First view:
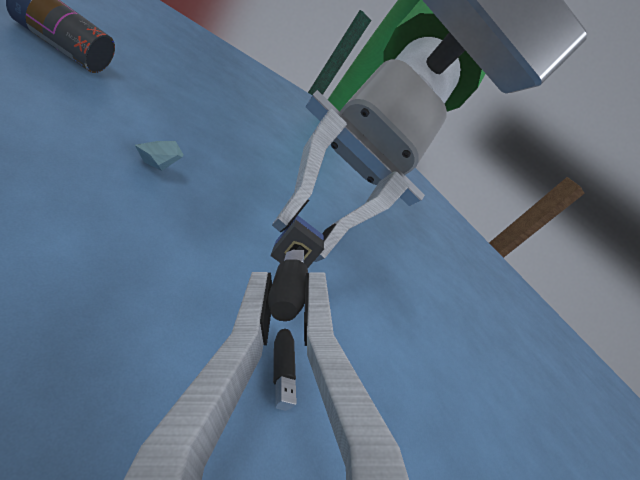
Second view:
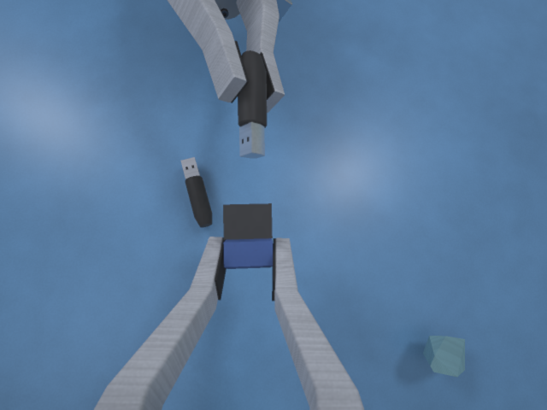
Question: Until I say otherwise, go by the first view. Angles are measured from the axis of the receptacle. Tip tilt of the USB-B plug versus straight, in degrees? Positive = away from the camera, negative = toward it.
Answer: -2°

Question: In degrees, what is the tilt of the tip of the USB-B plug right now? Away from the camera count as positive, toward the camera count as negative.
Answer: -2°

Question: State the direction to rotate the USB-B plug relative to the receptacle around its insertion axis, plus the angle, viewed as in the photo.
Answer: clockwise, 38°

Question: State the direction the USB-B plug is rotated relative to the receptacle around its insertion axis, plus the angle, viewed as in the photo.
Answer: counterclockwise, 38°

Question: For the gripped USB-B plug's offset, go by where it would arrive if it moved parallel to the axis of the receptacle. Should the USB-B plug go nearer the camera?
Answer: No

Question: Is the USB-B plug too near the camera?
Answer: Yes

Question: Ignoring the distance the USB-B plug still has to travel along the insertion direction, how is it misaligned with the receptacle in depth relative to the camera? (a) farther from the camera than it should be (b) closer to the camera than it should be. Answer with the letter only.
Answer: b
